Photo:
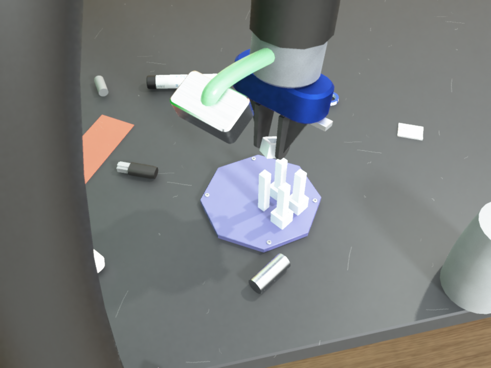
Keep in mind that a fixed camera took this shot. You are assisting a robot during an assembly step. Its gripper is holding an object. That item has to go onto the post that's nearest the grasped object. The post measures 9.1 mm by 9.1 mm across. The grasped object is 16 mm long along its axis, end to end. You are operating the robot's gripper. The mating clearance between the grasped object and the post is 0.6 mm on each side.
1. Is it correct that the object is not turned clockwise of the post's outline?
No
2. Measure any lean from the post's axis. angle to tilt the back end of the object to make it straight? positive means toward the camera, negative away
+20°
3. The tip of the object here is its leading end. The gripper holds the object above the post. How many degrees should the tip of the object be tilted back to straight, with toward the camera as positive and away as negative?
-20°
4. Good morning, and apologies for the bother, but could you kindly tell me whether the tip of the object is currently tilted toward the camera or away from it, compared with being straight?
Toward
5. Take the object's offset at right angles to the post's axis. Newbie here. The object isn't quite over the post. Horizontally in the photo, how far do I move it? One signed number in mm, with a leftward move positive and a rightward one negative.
+5 mm
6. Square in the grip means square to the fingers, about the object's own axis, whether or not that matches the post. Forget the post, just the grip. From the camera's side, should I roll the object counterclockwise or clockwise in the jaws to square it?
counterclockwise
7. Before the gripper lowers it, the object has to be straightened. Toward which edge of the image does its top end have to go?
Left
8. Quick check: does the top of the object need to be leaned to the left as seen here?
Yes.
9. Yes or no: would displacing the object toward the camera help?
Yes
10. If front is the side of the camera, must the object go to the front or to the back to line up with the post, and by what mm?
To the front, 5 mm.
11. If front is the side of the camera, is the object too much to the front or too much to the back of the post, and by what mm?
Too much to the back, 5 mm.
